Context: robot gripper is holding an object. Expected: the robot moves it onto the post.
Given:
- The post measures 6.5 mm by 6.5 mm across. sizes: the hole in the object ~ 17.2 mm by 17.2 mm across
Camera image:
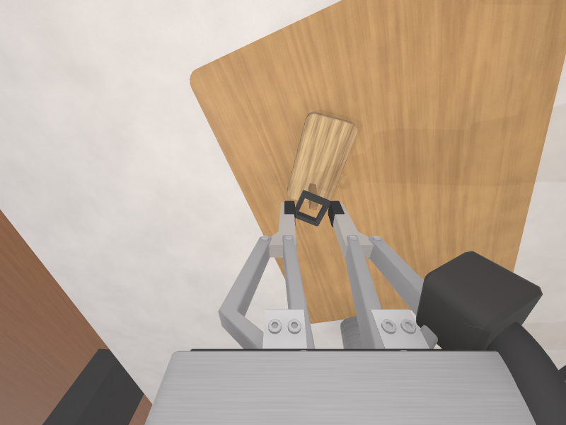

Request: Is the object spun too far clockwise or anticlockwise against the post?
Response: clockwise

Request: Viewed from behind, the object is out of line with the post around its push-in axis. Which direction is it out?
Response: Clockwise

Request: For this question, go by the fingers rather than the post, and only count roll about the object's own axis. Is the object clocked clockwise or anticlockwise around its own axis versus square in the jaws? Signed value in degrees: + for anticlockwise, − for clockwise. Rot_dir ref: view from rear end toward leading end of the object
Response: -20.0

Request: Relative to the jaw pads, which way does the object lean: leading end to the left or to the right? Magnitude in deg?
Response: Hard to tell from this view: somewhere between 9.0° left and 21.0° right. I'd look again from closer, or from another side.

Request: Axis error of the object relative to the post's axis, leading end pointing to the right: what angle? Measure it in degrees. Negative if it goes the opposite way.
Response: 4.4

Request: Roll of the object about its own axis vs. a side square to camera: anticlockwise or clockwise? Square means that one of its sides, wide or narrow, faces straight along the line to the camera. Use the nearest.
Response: clockwise
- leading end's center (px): (310, 206)
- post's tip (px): (313, 206)
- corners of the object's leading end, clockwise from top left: (303, 189), (330, 200), (317, 222), (292, 212)
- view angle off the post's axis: 30.2°
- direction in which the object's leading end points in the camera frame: [0.15, -0.50, 0.85]
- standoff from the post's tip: 1.2 mm
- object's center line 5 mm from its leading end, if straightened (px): (311, 209)
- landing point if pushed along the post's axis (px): (310, 205)
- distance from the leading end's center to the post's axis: 2.8 mm
